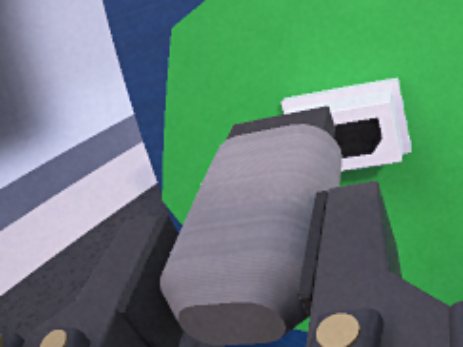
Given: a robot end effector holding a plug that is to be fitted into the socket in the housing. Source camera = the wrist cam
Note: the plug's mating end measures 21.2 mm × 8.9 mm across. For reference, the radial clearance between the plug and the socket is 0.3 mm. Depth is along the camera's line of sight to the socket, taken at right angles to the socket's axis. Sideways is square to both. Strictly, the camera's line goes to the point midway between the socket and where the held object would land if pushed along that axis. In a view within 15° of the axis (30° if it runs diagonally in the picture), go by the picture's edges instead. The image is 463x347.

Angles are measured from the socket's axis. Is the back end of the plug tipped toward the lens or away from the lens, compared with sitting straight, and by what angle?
Away from the lens, 10.0°
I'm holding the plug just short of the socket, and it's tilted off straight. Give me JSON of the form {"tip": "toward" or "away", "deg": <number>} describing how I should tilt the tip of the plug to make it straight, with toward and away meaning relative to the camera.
{"tip": "away", "deg": 10.0}
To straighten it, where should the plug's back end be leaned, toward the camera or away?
It should be leaned toward the camera.
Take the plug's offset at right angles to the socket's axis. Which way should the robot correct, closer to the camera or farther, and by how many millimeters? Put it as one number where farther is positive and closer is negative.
+6.8 mm
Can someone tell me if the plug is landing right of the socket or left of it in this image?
It's landing left of it.
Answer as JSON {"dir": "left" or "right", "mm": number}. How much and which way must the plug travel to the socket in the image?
{"dir": "right", "mm": 12.3}
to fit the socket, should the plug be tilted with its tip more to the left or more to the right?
right
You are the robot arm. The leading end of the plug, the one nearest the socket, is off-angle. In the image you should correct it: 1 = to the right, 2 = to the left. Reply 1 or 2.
1
